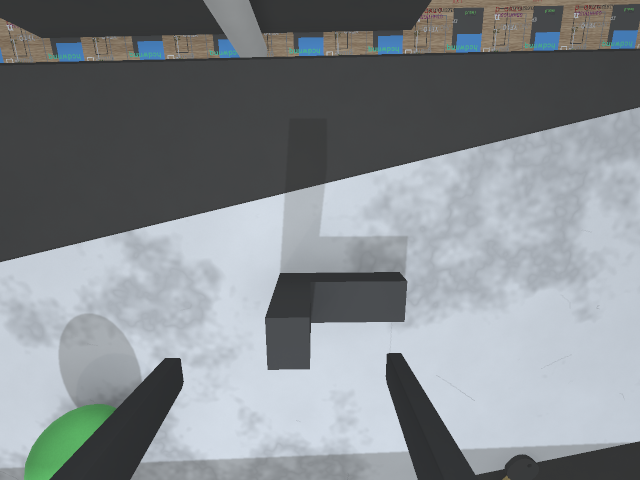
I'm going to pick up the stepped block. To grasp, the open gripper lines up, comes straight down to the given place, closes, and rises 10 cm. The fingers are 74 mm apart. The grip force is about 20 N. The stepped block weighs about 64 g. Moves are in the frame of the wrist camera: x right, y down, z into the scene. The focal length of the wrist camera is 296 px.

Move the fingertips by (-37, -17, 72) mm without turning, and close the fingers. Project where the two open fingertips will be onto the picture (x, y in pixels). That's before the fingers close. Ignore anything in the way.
(176, 290) and (299, 287)

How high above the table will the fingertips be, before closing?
27 mm

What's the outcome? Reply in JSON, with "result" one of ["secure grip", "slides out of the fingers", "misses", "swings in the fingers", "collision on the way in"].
{"result": "collision on the way in"}

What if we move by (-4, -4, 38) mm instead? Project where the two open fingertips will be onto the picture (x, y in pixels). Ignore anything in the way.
(210, 327) and (360, 324)

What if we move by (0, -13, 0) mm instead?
(182, 334) and (386, 330)

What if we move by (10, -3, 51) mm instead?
(244, 322) and (383, 319)

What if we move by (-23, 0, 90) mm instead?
(210, 310) and (322, 308)

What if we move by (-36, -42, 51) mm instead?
(159, 249) and (298, 247)

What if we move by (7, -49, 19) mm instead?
(219, 236) and (392, 233)

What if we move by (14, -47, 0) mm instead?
(220, 241) and (423, 238)

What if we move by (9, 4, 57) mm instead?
(245, 331) and (378, 328)
